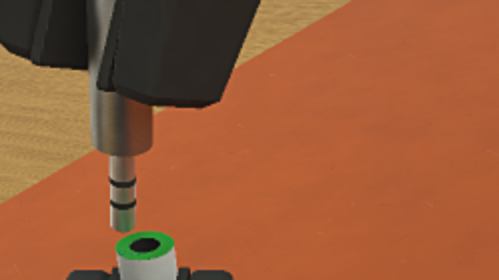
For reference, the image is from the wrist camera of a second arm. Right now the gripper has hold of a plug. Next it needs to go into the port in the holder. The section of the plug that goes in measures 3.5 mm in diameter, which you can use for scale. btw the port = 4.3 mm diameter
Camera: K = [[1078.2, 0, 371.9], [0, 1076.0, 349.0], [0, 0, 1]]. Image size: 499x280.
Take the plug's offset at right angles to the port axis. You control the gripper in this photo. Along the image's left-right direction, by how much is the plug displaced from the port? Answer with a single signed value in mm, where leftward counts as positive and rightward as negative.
+2.6 mm

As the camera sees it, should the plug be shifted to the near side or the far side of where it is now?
the near side

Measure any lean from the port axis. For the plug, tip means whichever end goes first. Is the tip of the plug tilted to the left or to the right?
The tip is tilted to the left.

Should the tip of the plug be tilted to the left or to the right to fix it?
The tip should be tilted to the right.

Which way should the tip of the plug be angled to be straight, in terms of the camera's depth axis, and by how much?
Toward the camera, 6°
